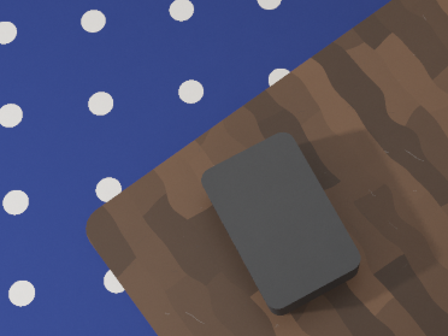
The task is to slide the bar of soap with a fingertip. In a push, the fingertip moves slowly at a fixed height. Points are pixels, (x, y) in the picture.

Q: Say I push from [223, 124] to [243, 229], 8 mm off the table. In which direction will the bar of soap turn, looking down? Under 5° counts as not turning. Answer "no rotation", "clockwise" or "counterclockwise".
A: counterclockwise

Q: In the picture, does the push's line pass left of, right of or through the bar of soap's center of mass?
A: Left of it

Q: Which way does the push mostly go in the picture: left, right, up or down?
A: down
